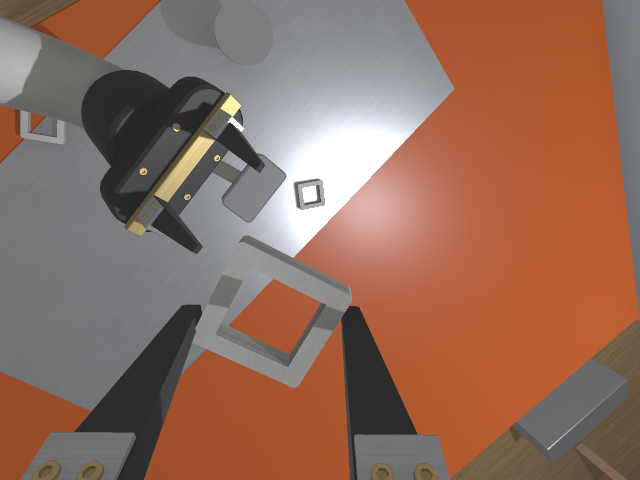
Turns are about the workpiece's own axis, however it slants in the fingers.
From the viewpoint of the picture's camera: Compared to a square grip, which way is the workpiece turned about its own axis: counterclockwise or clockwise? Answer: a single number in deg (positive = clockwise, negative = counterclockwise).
28
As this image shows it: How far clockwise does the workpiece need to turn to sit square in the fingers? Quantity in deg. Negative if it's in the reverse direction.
-28
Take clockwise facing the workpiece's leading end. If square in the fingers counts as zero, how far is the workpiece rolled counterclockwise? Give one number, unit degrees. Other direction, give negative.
28
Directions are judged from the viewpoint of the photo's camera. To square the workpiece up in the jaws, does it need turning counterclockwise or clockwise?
Counterclockwise
